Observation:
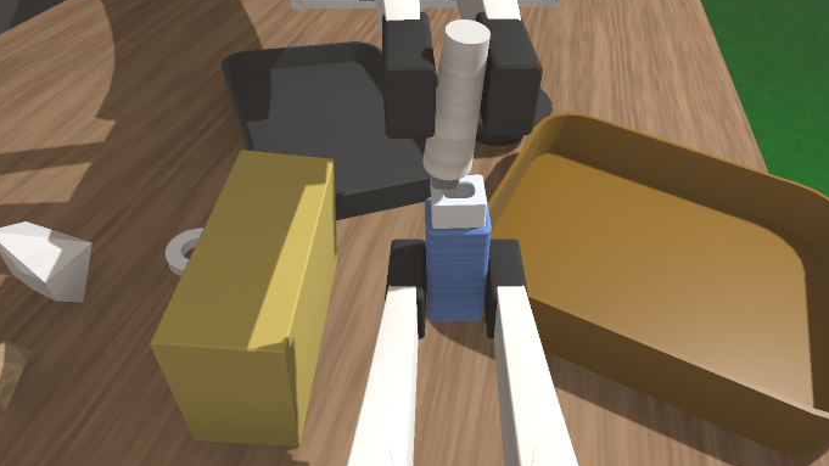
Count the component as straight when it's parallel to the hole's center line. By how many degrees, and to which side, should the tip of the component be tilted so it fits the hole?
6° to the right
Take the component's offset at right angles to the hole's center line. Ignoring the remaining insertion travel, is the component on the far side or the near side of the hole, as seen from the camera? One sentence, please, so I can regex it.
It is on the far side.
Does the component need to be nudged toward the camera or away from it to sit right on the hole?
Toward it
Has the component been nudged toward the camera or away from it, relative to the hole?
Away from it
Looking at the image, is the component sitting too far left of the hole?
Yes
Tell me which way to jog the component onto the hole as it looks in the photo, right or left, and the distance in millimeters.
Right, 3 millimeters
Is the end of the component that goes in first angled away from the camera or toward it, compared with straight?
away
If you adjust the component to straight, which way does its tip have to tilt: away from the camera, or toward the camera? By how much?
Toward the camera, 7 degrees
